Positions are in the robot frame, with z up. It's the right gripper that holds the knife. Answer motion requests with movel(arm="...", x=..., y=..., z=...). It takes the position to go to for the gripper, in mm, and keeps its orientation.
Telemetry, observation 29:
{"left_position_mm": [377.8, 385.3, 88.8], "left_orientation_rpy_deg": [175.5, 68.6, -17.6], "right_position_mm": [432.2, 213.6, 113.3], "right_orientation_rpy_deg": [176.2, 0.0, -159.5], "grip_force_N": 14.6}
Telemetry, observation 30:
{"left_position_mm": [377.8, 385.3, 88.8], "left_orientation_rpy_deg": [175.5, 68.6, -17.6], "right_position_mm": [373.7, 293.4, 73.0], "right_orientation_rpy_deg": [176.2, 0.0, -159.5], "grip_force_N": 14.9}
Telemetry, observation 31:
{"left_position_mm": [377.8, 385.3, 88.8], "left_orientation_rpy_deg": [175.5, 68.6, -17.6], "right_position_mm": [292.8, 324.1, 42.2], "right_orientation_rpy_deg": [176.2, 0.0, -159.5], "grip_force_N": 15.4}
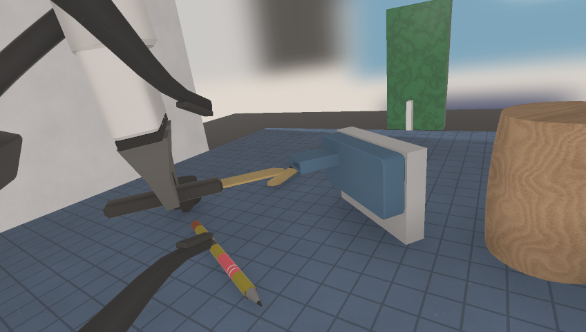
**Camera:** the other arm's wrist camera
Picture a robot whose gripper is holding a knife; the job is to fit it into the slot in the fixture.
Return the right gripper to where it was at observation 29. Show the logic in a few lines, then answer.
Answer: Now at [292.8, 324.1, 42.2]
Move by [139.4, -110.5, 71.1]
x: 292.8 + 139.4 = 432.2
y: 324.1 - 110.5 = 213.6
z: 42.2 + 71.1 = 113.3
Answer: movel(arm="right", x=432.2, y=213.6, z=113.3)
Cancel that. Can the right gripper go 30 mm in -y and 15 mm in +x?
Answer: movel(arm="right", x=307.8, y=294.1, z=42.2)
